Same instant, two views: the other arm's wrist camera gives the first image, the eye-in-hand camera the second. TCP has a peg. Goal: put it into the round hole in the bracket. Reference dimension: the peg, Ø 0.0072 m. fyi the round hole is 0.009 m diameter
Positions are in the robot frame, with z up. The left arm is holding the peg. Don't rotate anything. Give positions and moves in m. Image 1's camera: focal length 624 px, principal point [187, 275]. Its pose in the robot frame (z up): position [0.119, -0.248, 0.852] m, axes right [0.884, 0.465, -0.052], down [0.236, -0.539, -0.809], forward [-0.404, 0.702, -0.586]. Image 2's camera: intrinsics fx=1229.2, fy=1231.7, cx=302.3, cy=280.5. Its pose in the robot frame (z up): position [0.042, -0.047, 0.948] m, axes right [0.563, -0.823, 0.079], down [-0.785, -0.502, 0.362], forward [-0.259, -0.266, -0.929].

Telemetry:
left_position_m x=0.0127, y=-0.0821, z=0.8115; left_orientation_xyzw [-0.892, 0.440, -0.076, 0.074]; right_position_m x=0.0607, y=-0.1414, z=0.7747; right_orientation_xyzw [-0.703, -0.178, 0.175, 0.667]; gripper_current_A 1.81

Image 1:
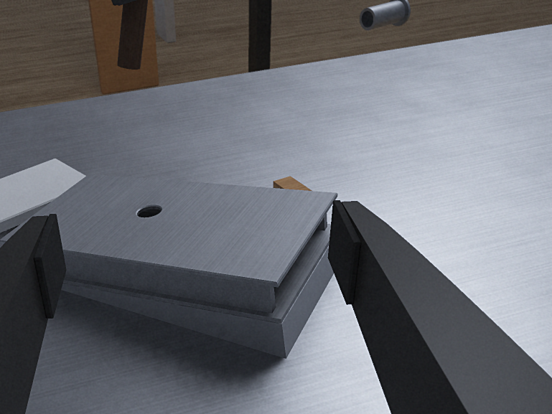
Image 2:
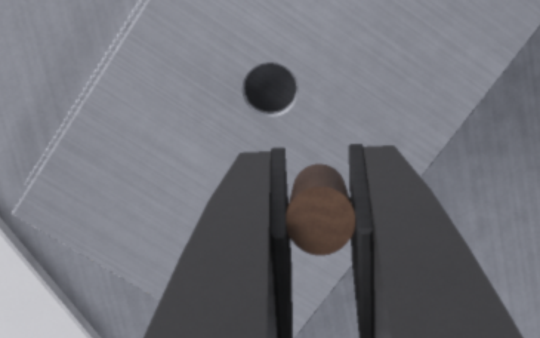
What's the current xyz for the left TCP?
x=0.0127, y=-0.0821, z=0.8115
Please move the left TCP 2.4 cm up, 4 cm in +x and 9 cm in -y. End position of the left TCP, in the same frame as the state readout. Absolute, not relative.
x=0.0527, y=-0.1721, z=0.8355
